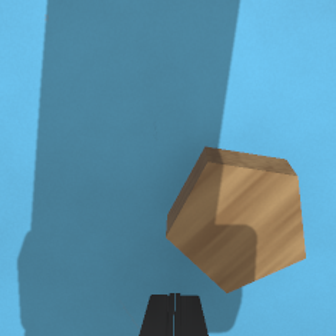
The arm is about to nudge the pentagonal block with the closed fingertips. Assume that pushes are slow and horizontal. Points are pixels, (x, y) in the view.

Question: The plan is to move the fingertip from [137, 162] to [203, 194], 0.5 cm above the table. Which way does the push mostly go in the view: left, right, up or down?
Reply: right

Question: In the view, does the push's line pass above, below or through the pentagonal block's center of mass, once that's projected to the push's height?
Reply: Through it

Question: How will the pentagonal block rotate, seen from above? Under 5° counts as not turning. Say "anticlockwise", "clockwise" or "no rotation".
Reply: no rotation
